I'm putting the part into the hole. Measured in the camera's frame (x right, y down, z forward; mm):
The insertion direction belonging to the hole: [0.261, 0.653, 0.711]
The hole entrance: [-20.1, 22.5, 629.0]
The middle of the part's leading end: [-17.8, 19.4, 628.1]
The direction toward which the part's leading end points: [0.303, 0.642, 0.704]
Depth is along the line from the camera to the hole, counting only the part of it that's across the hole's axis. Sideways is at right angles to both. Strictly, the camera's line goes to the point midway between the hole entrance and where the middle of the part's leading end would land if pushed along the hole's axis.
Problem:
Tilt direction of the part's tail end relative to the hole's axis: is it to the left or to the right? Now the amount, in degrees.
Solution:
2° left
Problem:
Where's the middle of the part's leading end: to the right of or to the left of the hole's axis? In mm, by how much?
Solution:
3.3 mm right
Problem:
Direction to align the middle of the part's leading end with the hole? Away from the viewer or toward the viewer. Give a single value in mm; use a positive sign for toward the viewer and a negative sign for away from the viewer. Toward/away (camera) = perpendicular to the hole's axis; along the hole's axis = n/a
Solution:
0.6
